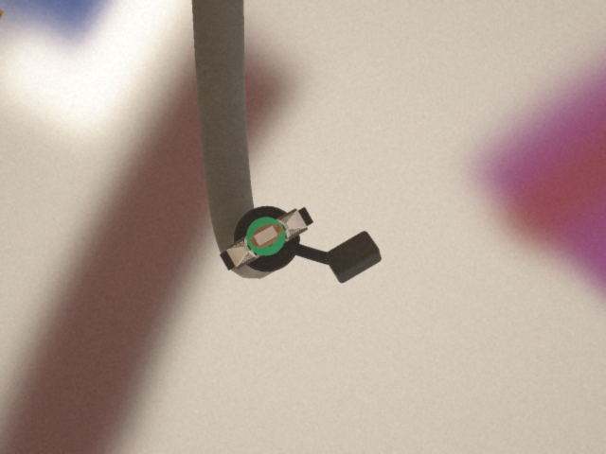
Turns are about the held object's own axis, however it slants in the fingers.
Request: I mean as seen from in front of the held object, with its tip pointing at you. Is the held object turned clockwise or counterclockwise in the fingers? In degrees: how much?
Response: 0°
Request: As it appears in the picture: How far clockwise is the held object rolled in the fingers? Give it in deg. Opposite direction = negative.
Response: 0
